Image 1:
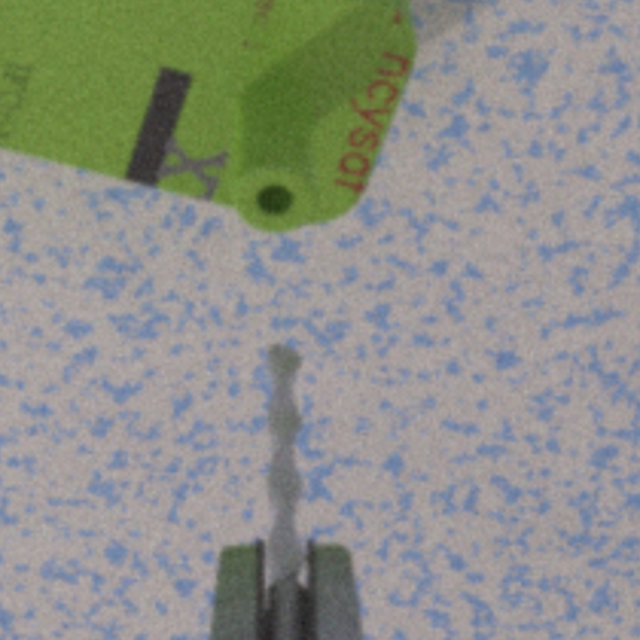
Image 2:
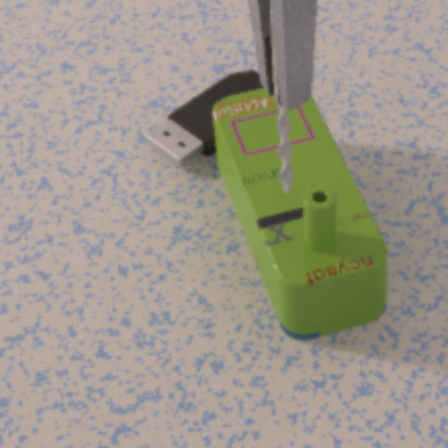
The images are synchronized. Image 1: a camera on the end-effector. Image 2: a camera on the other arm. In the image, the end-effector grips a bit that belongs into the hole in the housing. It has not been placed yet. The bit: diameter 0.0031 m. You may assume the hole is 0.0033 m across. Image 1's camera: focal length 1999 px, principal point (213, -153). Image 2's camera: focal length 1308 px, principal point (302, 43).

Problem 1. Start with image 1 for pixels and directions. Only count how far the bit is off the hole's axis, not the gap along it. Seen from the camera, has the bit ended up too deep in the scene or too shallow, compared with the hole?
Too deep

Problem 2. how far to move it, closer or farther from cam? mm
closer, 9.4 mm

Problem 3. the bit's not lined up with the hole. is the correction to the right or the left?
to the left

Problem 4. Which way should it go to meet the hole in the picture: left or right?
Left
